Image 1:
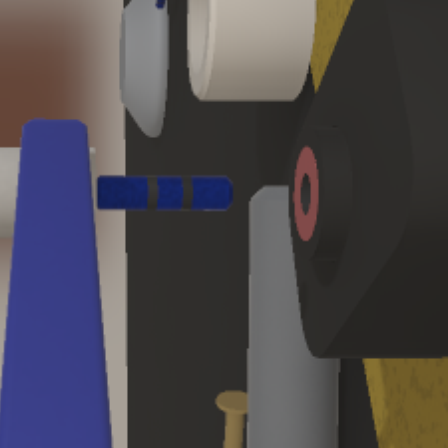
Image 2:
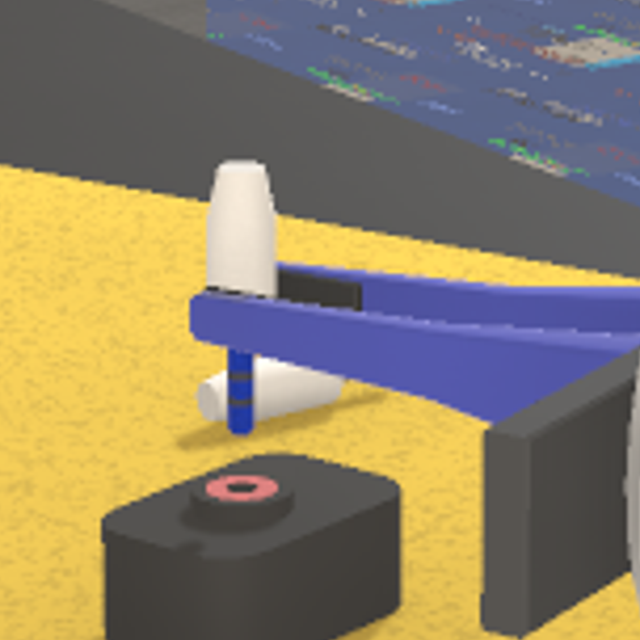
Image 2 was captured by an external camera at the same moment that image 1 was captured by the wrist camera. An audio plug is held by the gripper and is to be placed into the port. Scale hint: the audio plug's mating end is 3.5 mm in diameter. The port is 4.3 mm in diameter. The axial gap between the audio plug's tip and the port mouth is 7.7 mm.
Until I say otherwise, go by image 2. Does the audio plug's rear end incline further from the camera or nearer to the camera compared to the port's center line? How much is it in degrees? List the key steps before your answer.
Tip at (241, 432)
30 mm back along its center line: (241, 211)
If it were straight, that would be at (238, 212)
The difference has a component of 0.4 px further from the camera
At about 2.13 px/mm, that's 0.4 / 2.13 = 0.2 mm
Its rear end leans asin(0.2 / 30) = 0° that way
Answer: 0°
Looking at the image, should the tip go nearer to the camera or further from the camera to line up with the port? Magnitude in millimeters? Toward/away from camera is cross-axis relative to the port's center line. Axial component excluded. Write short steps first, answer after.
Image 2: tip at (241, 432), port at (241, 488)
Image 1: tip at (231, 193), port at (305, 194)
Let g be the gap along the axis, d the offset away from image 2's camera, and s the offset to the right in image 2
s ≈ 0.0 mm
In image 2 it looks 7.3 mm out along the axis: 0.94 g + 0.33 d = 7.3
In image 1 it looks 0.0 mm across the axis (down is positive): -0.94 d + 0.33 s = 0.0
Solving: g = 7.8 mm, d = 0.0 mm
Answer: 0.0 mm
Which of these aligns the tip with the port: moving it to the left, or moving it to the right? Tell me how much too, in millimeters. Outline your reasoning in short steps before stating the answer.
Tip at (241, 432), port at (241, 488)
Gap along the axis ≈ 7.7 mm
Pushed straight in, it lands at (241, 487)
Its miss has a component of 0.3 px to the left
Scale that way ≈ 7.57 px/mm
Offset = 0.3 / 7.57 = 0.0 mm
Answer: 0.0 mm
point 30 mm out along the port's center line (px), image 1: (11, 193)
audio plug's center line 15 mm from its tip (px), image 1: (84, 192)
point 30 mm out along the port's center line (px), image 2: (239, 269)
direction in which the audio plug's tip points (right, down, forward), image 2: [0.02, 0.92, 0.38]
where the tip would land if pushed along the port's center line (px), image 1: (305, 193)
